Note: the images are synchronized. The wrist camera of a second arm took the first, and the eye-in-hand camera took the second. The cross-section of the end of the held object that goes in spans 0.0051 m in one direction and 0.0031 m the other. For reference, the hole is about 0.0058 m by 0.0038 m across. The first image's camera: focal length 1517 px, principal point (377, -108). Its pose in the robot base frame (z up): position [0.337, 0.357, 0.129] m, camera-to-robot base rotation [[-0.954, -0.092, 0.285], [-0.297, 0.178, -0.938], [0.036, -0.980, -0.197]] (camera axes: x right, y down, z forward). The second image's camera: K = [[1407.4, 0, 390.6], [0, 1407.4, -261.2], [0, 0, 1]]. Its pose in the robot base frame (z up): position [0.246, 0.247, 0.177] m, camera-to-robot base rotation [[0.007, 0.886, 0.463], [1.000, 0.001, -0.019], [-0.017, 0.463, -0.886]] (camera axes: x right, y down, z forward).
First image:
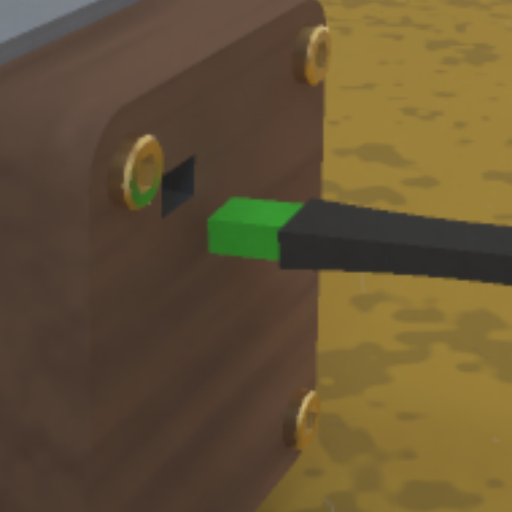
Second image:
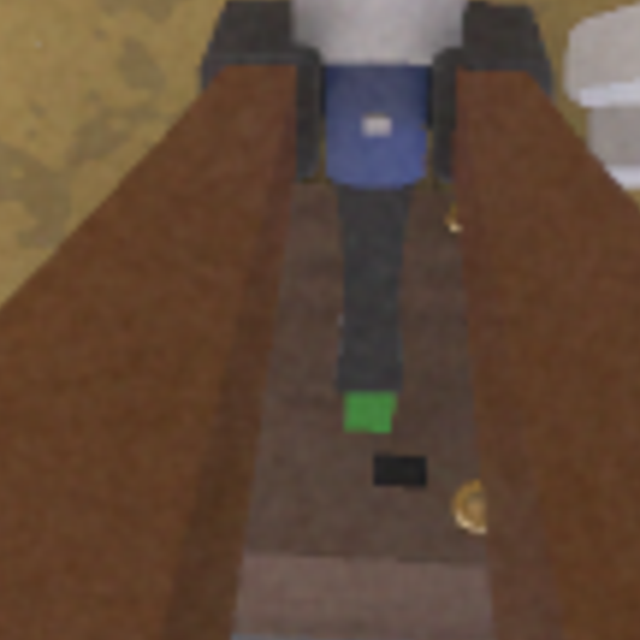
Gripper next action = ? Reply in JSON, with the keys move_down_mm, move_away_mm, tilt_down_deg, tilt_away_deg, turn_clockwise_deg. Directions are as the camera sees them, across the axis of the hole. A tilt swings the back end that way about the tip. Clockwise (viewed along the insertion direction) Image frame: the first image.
{"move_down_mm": -2.5, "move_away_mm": -5.3, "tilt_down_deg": 5, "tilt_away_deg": 0, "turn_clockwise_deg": 1}
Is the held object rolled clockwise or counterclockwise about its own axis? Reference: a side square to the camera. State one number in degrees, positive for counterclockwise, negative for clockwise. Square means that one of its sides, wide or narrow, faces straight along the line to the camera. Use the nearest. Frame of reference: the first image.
25
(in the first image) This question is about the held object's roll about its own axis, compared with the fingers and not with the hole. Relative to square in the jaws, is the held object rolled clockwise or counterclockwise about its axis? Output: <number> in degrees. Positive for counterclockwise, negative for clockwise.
0
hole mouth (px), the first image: (178, 186)
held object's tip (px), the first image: (220, 224)
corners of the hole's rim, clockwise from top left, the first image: (161, 176), (194, 153), (194, 194), (161, 219)
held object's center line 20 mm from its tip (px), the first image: (439, 247)
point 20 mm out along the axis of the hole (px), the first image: (398, 229)
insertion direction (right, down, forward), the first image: [-0.93, -0.10, 0.35]
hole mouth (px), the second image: (400, 471)
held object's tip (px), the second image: (368, 418)
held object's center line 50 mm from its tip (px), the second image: (376, 95)
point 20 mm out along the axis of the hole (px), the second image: (413, 344)
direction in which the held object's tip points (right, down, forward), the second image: [-0.02, 0.85, 0.53]
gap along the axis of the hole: 2.2 mm
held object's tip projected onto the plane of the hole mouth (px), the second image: (367, 431)
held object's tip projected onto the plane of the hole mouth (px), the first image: (198, 219)
